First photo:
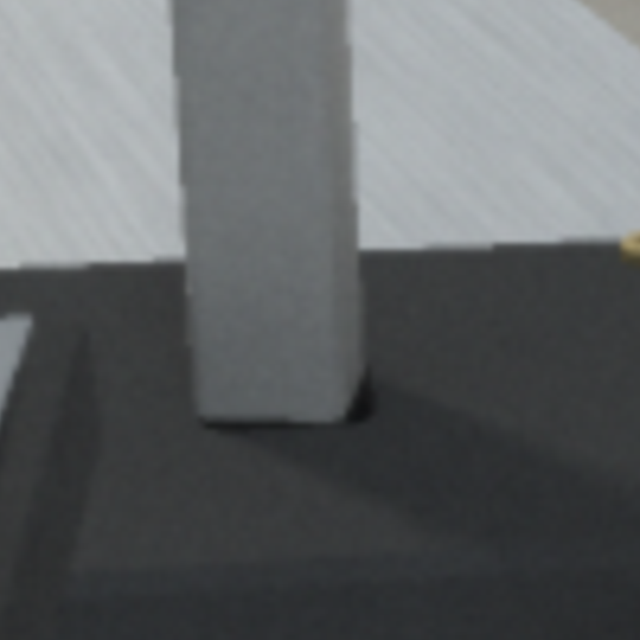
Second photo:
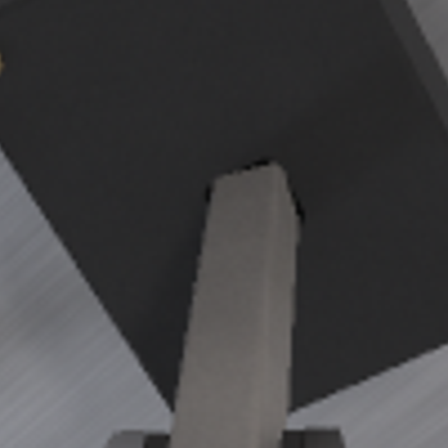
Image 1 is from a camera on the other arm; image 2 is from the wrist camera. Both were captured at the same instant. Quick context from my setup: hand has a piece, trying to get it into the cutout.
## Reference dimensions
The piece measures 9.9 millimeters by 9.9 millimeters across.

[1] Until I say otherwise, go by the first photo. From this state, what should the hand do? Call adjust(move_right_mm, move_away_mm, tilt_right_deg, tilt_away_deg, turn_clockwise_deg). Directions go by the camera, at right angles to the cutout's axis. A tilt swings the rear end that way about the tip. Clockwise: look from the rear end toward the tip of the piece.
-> adjust(0.4, -0.4, 0, 0, -12)
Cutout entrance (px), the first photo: (286, 395)
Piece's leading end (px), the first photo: (280, 391)
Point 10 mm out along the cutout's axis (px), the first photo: (279, 253)
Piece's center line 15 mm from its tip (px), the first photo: (269, 176)
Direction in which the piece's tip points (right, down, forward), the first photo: [0.00, 0.92, 0.39]
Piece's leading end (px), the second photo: (255, 202)
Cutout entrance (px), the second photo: (254, 205)
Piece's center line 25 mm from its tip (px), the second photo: (246, 284)
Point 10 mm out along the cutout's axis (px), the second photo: (251, 236)
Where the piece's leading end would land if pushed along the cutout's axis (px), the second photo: (255, 202)
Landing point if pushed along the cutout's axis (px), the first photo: (280, 393)
